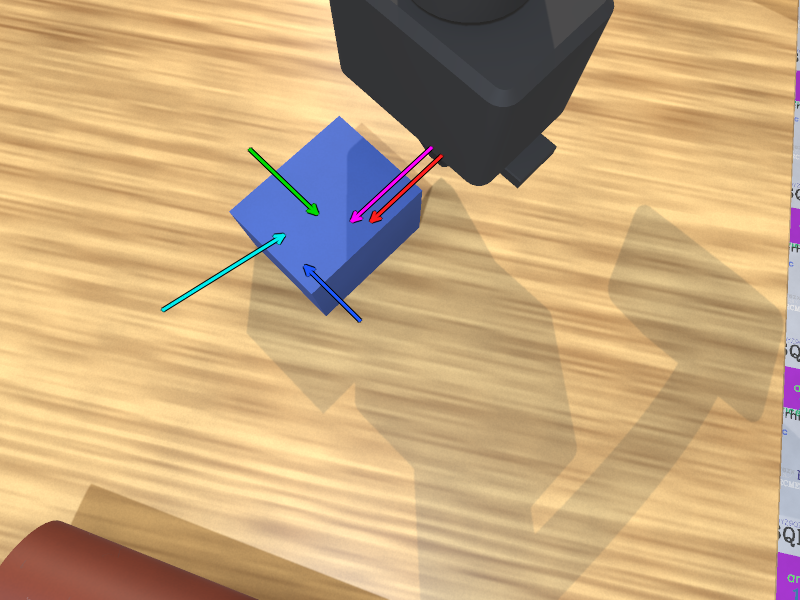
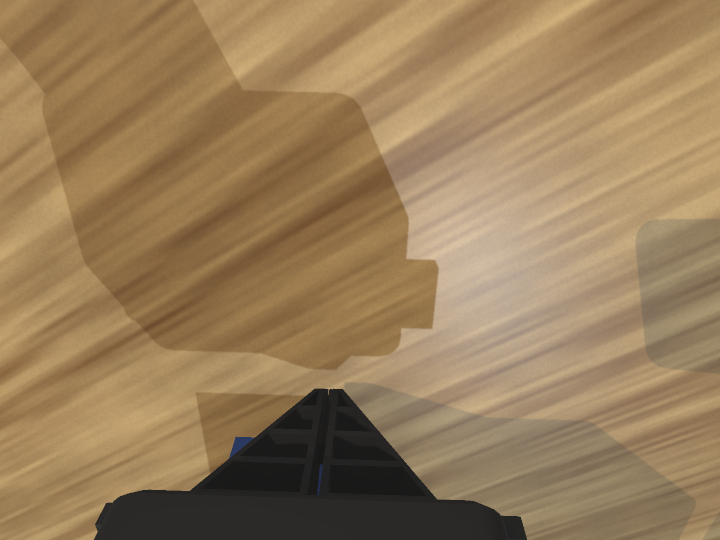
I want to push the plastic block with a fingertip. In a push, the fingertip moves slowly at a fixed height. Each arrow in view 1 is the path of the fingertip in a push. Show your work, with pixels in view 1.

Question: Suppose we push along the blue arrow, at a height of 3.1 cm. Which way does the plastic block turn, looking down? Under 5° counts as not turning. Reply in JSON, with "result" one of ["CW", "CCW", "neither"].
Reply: Center of mass: (332, 220)
Path: (359, 320) to (305, 266)
Looking along the push, its line passes 2.4 cm left of the center of mass.
Pushing on the left turns it clockwise.
Answer: {"result": "CW"}
